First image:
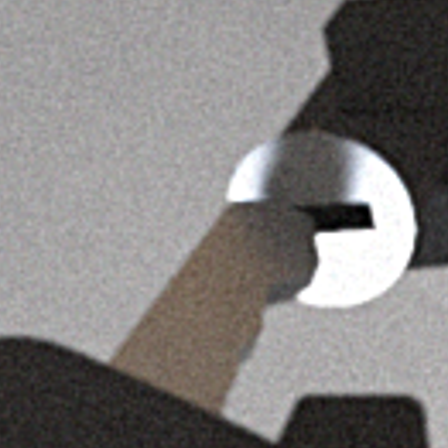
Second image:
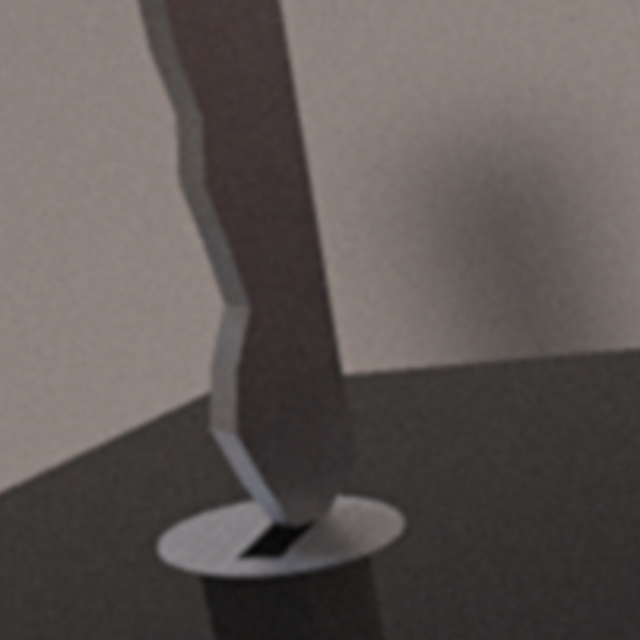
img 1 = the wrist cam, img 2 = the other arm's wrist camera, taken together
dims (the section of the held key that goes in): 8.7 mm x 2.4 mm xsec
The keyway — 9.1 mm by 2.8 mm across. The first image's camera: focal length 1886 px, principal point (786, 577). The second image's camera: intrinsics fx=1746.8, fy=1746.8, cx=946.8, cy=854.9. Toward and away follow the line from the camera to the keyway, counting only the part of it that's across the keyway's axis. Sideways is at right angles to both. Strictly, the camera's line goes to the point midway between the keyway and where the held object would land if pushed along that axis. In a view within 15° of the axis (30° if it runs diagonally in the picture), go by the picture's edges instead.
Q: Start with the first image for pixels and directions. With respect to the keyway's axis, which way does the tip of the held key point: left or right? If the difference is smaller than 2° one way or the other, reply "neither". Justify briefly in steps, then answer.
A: Tip at (289, 220)
30 mm back along its center line: (178, 384)
If it were straight, that would be at (183, 384)
The difference has a component of 4.7 px left
At about 14.69 px/mm, that's 4.7 / 14.69 = 0.3 mm
Its back end leans asin(0.3 / 30) = 1° that way, so its tip points right
Final answer: neither
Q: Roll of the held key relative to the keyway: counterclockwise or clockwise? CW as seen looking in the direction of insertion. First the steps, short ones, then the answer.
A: Across its tip, its midline runs from (274, 213) to (304, 228)
Matched to the keyway, that would run from (274, 221) to (305, 219)
So it's rolled about 33° clockwise
Final answer: Clockwise
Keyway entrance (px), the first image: (321, 219)
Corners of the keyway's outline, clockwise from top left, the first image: (262, 207), (373, 199), (379, 231), (270, 240)
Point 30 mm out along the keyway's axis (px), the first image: (221, 383)
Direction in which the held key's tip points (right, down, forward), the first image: [0.03, -0.53, 0.85]
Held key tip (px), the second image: (298, 517)
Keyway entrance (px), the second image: (283, 533)
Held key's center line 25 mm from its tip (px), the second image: (219, 94)
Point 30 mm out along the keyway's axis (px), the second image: (178, 3)
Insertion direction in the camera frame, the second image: [0.00, 0.87, 0.50]
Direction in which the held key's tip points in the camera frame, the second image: [0.00, 0.87, 0.49]
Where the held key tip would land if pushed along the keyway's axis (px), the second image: (299, 520)
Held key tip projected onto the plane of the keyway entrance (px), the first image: (290, 219)
